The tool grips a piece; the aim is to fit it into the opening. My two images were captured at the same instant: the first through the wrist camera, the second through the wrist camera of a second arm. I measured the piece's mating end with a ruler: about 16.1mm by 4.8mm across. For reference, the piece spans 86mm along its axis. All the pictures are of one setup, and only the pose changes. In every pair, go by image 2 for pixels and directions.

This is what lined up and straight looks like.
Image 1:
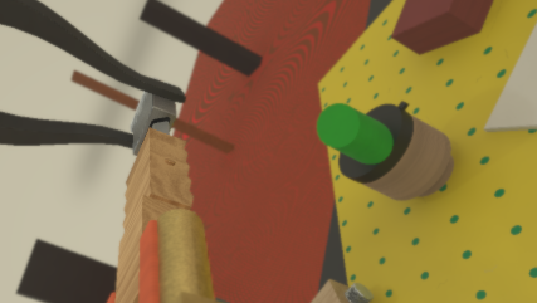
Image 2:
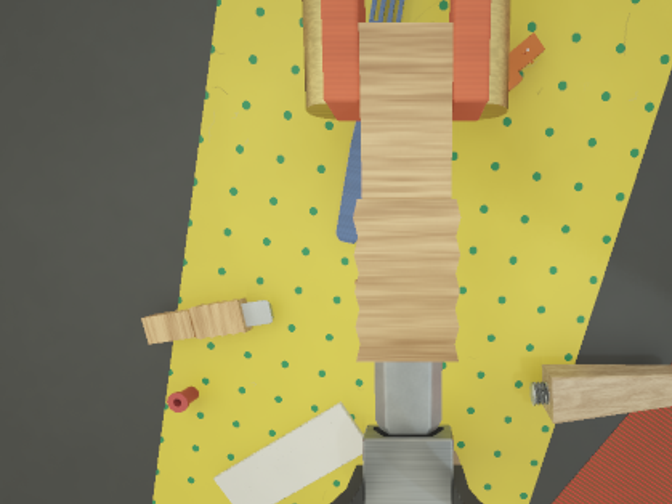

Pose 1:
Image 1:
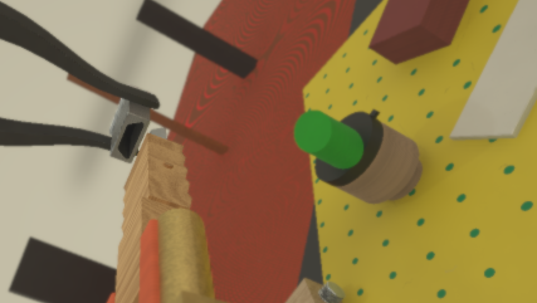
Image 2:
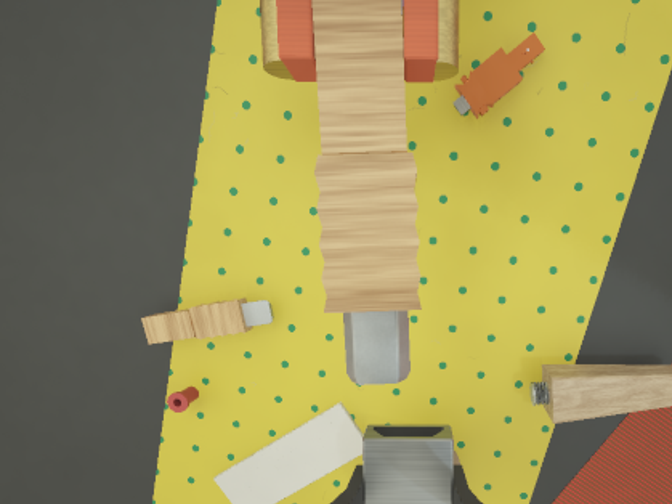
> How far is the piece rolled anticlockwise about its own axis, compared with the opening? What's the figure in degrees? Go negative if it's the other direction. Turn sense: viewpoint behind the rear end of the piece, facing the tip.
1

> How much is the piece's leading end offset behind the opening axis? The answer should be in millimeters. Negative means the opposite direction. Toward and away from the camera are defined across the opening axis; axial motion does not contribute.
7

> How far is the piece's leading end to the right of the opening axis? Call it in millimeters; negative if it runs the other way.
-7

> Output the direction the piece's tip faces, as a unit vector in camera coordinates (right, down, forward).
[0.03, 0.99, 0.15]

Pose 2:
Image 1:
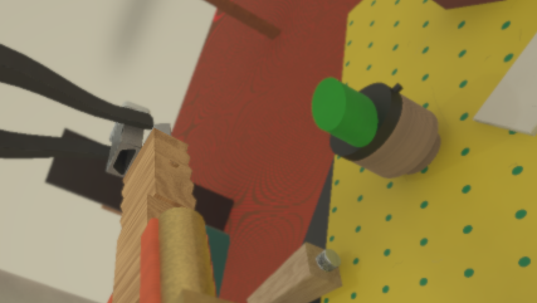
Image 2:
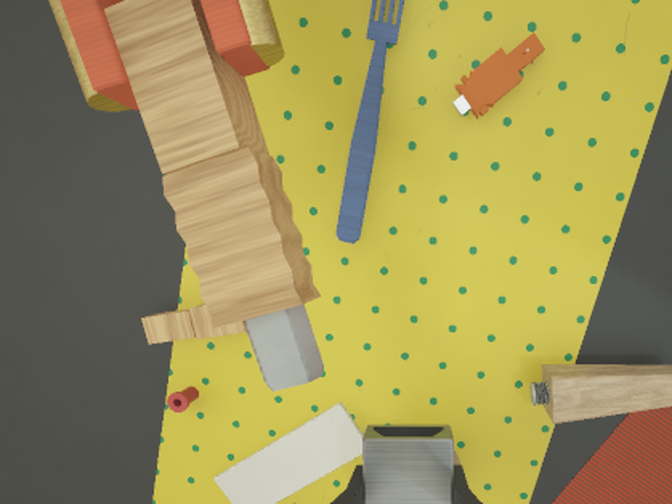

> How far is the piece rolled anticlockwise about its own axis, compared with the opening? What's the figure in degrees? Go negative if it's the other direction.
-7

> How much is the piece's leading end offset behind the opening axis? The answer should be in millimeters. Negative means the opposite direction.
8

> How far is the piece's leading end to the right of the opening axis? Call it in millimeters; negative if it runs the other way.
-27

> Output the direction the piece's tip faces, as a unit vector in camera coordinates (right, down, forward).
[0.27, 0.95, 0.16]

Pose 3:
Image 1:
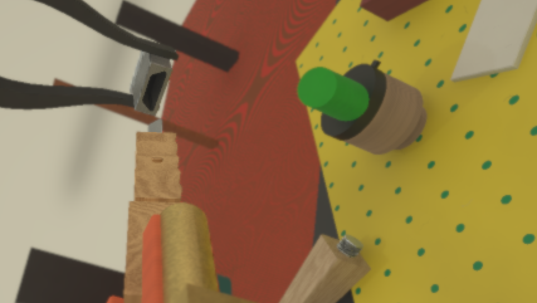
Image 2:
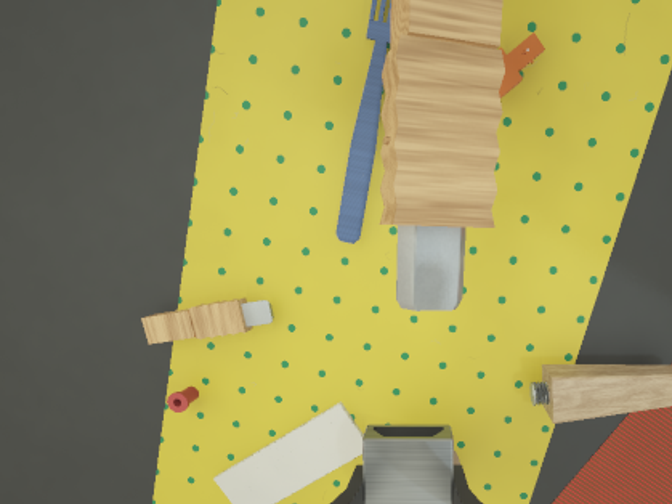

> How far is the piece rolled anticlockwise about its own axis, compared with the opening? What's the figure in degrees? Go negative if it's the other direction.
17

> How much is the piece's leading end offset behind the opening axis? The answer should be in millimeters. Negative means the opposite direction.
0

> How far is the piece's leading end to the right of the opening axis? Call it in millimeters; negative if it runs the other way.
6

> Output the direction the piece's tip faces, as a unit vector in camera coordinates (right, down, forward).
[-0.03, 0.98, 0.21]

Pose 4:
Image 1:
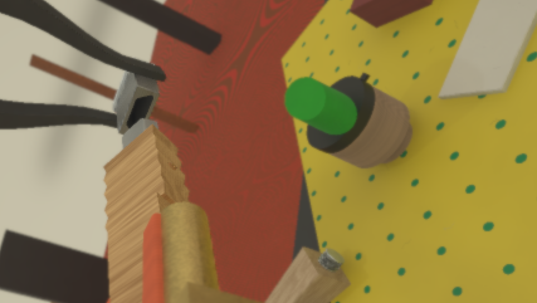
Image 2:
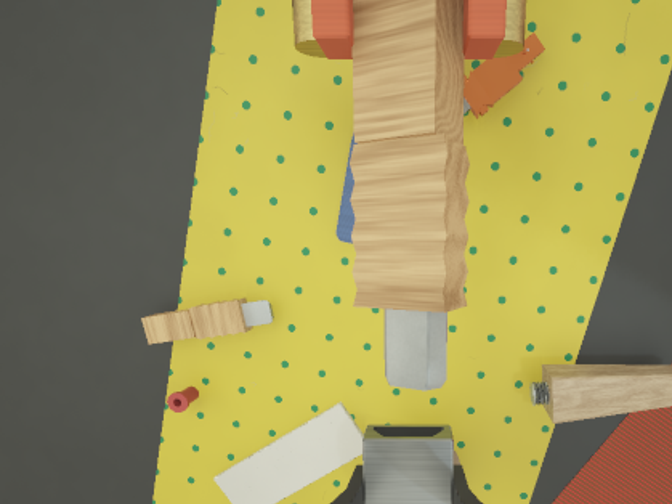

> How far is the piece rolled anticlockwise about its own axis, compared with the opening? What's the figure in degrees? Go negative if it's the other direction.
-26

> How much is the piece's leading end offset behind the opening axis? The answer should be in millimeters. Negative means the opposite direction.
-2

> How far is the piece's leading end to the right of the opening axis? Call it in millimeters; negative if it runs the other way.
1

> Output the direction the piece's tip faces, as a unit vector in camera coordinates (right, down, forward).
[0.00, 0.99, 0.15]
